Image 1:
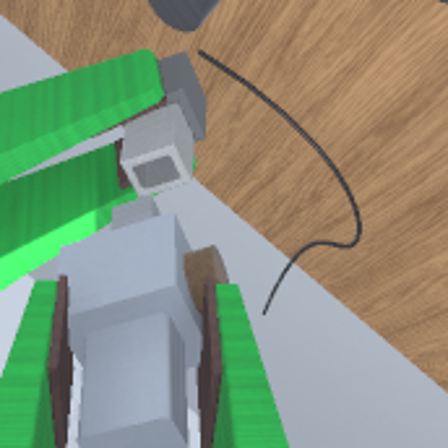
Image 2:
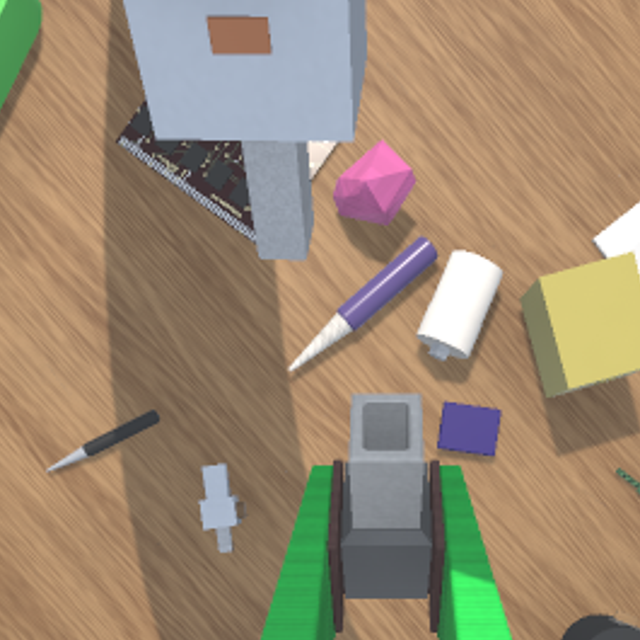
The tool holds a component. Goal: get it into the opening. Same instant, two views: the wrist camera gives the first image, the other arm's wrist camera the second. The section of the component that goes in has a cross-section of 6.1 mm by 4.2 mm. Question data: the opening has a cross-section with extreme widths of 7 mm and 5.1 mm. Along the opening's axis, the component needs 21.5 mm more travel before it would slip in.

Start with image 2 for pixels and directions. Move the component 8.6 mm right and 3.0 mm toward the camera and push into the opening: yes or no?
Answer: No. Swing the component's back end 4 degrees toward the camera, pivoting on its tip. Twist it 2 degrees counterclockwise, as seen from its back end. Then make that move, and push it straight in.
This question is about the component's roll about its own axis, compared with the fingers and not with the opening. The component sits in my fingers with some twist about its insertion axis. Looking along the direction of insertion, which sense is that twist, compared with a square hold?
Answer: Counterclockwise
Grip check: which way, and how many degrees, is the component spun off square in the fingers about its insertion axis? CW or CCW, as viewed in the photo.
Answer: CCW 23°
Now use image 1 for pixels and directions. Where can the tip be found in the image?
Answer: (137, 211)
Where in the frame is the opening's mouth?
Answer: (156, 173)
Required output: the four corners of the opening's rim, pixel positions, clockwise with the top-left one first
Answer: (131, 168), (169, 155), (180, 179), (143, 190)
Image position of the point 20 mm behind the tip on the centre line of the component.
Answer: (135, 308)
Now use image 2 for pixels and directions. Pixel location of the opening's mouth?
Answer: (386, 424)
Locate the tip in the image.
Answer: (287, 241)
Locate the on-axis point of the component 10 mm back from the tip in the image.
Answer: (274, 125)
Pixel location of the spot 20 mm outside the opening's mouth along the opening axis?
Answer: (386, 272)
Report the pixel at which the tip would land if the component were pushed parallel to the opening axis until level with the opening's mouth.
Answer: (308, 408)
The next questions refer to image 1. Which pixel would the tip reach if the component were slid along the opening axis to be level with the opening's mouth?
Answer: (147, 127)
